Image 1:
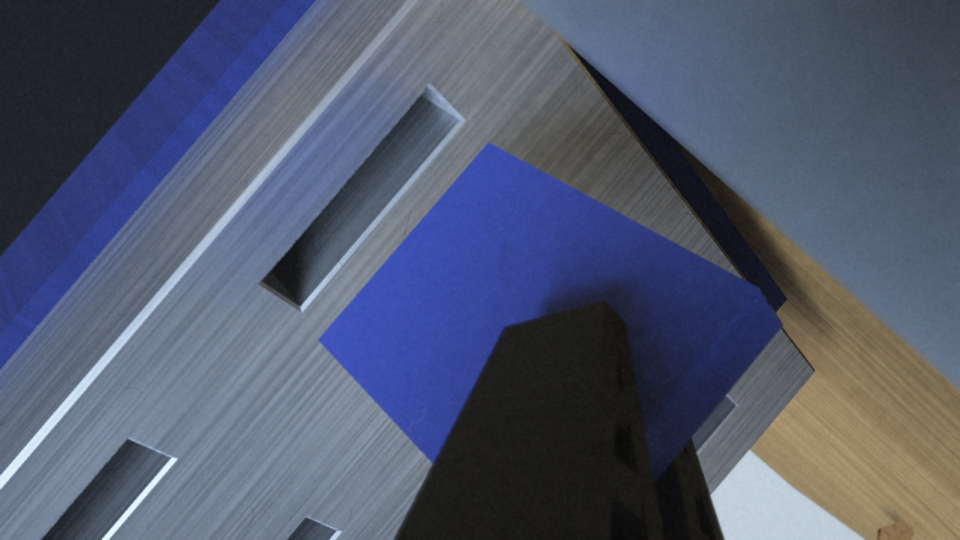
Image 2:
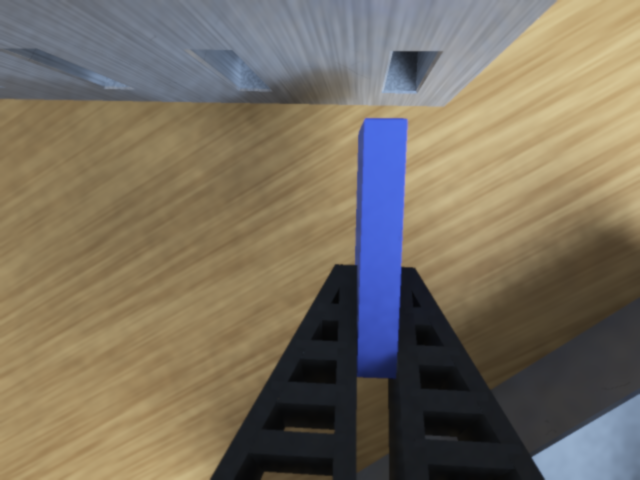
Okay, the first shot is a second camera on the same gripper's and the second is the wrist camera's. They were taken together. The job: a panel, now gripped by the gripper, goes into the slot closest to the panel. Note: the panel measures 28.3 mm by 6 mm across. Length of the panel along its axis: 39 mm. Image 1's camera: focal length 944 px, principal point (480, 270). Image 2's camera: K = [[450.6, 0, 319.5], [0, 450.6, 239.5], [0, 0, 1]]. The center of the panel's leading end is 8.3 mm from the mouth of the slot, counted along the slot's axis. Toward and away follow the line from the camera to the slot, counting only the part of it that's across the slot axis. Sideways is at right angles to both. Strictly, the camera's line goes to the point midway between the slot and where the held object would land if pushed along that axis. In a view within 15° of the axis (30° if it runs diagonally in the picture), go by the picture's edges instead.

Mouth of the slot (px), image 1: (364, 200)
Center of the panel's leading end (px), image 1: (418, 253)
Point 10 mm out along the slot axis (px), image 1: (405, 236)
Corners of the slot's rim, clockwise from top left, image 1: (429, 88), (461, 121), (301, 308), (263, 283)
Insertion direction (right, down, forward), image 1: [-0.53, -0.44, 0.73]
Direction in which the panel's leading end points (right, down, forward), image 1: [-0.55, -0.40, 0.74]
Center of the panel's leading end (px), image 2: (378, 125)
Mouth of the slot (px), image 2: (406, 76)
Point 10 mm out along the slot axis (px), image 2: (403, 136)
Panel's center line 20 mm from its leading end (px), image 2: (374, 241)
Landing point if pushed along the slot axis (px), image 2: (380, 75)
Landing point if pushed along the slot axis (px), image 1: (384, 223)

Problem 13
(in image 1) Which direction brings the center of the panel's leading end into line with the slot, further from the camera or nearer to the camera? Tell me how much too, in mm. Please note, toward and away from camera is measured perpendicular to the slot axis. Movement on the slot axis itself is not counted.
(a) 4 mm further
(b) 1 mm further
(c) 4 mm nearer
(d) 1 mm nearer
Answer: c

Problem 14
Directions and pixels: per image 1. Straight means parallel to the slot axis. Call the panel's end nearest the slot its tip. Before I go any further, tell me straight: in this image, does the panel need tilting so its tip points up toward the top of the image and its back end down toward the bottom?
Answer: Yes

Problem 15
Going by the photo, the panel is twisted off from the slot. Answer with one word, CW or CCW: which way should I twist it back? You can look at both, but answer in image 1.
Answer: CCW

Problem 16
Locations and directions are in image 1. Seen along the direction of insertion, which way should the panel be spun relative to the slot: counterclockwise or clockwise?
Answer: It should be spun counterclockwise.
